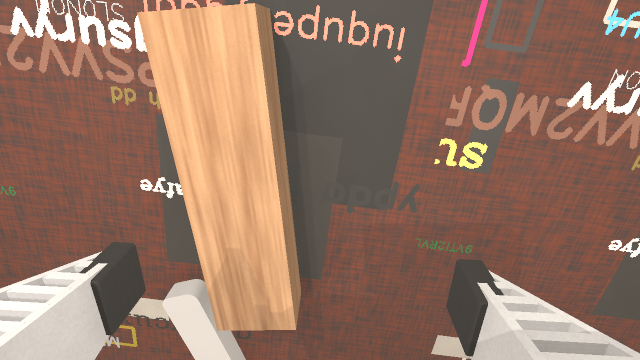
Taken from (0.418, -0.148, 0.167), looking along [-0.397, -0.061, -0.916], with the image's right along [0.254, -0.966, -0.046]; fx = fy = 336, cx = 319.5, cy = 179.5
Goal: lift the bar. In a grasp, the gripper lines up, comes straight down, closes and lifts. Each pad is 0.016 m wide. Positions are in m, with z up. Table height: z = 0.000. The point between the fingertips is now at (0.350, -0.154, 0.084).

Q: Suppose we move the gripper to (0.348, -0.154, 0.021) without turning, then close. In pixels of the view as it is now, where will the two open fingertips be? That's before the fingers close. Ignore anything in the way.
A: (210, 187) and (406, 195)

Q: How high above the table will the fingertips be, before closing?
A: 0.021 m

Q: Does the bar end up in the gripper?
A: No.

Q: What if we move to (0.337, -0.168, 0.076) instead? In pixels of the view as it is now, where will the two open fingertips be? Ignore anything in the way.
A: (192, 289) and (467, 304)

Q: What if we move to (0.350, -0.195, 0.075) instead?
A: (274, 278) and (556, 293)

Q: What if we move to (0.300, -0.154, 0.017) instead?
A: (202, 259) and (375, 267)
